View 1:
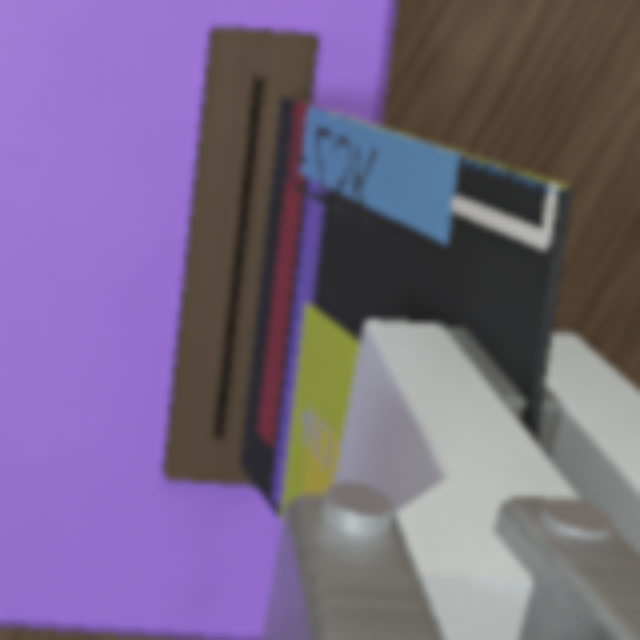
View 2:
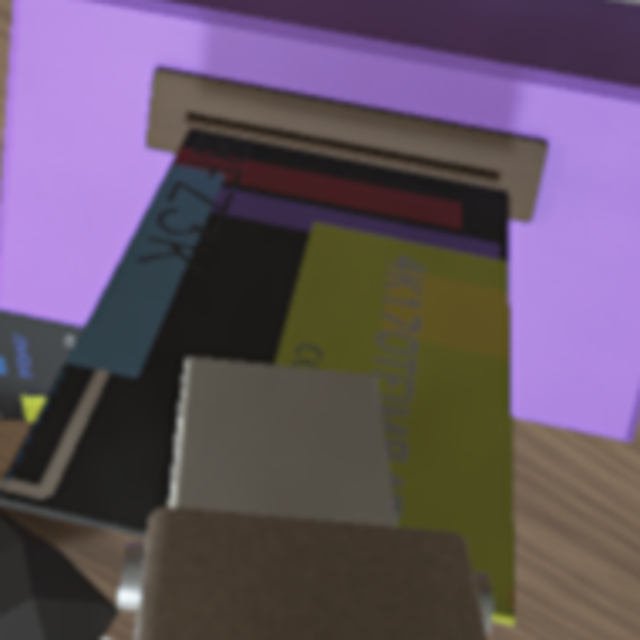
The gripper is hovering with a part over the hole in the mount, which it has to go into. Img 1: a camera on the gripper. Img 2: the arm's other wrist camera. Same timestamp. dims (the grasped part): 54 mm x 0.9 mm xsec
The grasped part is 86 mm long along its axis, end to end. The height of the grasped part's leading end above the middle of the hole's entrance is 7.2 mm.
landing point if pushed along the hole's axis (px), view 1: (251, 273)
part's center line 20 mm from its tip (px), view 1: (302, 317)
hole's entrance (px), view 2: (341, 146)
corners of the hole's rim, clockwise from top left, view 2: (194, 115), (492, 172), (491, 178), (194, 121)
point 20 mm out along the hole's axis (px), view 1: (272, 294)
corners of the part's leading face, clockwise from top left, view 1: (279, 106), (285, 107), (246, 456), (240, 455)

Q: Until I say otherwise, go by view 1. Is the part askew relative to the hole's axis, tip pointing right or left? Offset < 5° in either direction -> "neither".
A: neither

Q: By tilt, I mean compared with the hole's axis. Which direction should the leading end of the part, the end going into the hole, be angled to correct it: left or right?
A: right
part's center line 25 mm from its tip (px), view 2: (327, 239)
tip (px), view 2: (347, 160)
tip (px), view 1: (262, 284)
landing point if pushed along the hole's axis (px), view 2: (351, 139)
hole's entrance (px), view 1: (240, 262)

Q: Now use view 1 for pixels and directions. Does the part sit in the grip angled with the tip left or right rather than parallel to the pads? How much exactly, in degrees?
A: 1.6° left

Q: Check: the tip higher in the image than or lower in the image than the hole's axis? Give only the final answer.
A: lower
